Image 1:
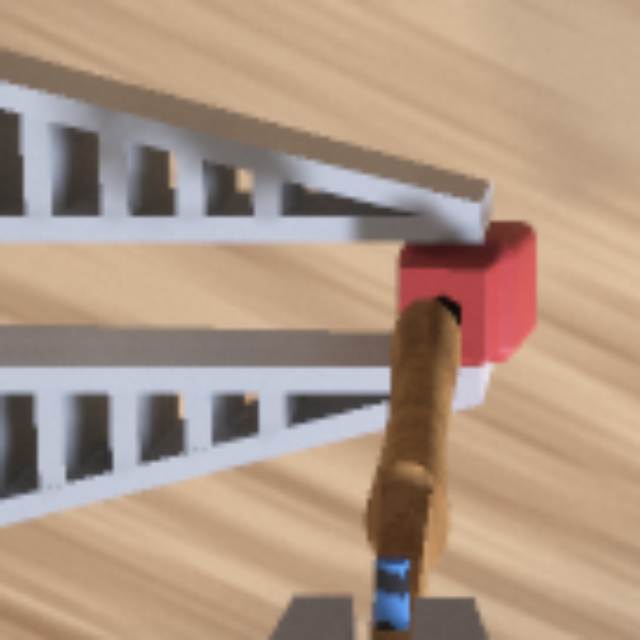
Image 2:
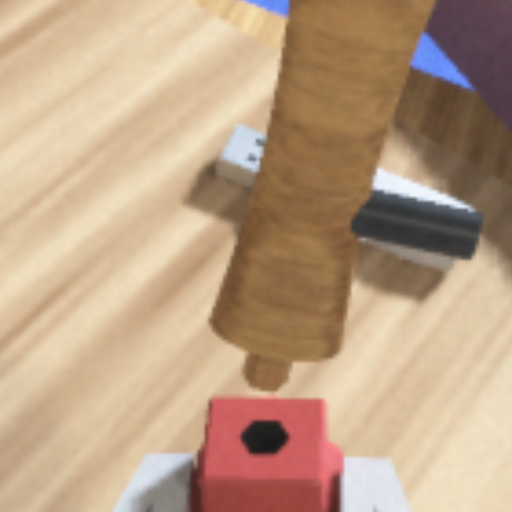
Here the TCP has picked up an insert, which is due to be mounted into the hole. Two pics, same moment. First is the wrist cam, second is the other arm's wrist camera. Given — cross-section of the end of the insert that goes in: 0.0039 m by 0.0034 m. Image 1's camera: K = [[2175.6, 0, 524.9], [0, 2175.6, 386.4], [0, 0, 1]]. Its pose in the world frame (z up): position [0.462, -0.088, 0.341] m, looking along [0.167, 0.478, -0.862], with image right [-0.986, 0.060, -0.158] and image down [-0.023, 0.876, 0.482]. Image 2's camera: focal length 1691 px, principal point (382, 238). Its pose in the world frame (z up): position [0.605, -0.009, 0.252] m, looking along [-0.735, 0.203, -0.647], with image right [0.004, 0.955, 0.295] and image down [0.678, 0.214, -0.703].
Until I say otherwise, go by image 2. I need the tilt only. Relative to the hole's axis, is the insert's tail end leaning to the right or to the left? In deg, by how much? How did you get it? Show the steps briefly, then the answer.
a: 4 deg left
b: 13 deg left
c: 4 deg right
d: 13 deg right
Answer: Leading end at (264, 379)
30 mm back along its center line: (343, 69)
If it were straight, that would be at (252, 95)
The difference has a component of 92.8 px to the right
At about 13.71 px/mm, that's 92.8 / 13.71 = 6.8 mm
Its tail end leans asin(6.8 / 30) = 13° that way, so its leading end points to the left
Final answer: d
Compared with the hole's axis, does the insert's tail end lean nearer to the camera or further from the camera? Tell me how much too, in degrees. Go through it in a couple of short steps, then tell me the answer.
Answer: If it were straight, the insert would be seen about 43° from end-on
It's seen about 52° from end-on
Its tail end leans 52 - 43 = 9° further from the camera, so its leading end points nearer to the camera
Final answer: 9 deg further
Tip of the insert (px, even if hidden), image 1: (428, 330)
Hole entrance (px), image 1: (442, 314)
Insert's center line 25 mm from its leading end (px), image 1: (416, 439)
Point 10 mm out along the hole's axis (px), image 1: (422, 333)
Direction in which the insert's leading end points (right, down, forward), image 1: [0.00, -0.43, 0.90]
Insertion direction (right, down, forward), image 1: [0.17, -0.22, 0.96]
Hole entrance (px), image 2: (264, 437)
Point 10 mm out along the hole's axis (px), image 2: (261, 358)
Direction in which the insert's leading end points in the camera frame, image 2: [-0.23, 0.81, 0.54]
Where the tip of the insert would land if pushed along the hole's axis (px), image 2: (266, 436)
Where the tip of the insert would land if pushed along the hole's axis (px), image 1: (443, 316)
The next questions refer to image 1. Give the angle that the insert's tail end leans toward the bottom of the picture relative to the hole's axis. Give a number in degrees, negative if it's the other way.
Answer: 12
